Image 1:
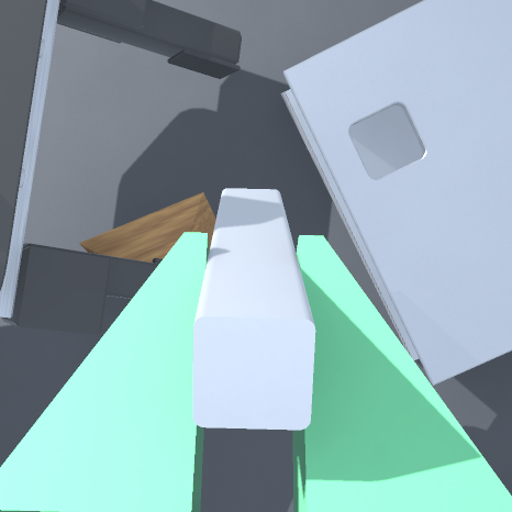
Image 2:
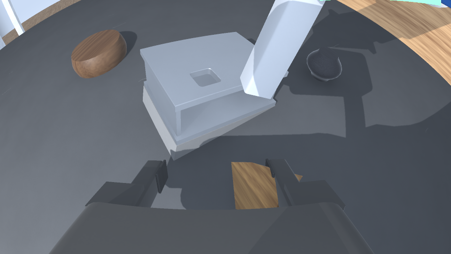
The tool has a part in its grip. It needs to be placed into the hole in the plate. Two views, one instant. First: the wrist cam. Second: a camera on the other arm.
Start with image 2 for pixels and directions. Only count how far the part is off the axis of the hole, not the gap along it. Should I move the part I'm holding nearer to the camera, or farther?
I should move it farther.
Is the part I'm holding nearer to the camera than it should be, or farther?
It's nearer than it should be.
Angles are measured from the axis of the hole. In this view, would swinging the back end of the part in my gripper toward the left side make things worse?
No
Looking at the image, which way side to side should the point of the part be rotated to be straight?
Right
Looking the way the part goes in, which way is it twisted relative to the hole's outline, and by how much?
Clockwise, 28°
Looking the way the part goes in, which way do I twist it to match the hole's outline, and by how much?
Counterclockwise, 28°
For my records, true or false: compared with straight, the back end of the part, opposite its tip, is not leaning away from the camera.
False
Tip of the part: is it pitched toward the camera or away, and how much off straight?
Toward, 7°
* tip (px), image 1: [250, 217]
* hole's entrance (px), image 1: [387, 140]
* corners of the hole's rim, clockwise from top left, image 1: [346, 127], [402, 99], [428, 154], [372, 181]
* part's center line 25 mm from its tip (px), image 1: [250, 242]
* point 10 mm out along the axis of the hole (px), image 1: [392, 136]
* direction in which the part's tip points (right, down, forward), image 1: [0.02, -0.26, 0.97]
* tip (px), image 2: [255, 87]
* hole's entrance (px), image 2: [205, 76]
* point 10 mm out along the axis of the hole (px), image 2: [206, 64]
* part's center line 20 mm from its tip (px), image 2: [273, 52]
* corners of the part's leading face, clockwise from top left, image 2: [239, 76], [264, 82], [271, 99], [244, 93]
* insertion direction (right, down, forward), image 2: [-0.15, 0.64, 0.75]
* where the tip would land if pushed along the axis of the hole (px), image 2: [246, 116]
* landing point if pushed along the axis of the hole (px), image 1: [255, 217]
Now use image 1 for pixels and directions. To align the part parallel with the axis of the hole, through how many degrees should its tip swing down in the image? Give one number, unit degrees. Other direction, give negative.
11
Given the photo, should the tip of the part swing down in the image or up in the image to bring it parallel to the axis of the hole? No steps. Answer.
down
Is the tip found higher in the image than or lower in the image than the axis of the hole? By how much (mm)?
20.1 mm lower
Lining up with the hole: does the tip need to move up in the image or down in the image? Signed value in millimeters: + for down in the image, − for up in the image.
-20.1
